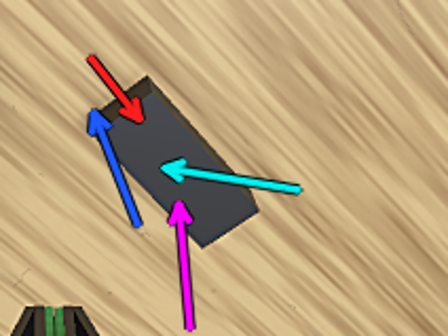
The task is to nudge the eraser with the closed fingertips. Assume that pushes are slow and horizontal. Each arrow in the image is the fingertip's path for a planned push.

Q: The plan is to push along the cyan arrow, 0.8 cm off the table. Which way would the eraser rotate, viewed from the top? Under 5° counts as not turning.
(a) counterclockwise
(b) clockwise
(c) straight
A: b
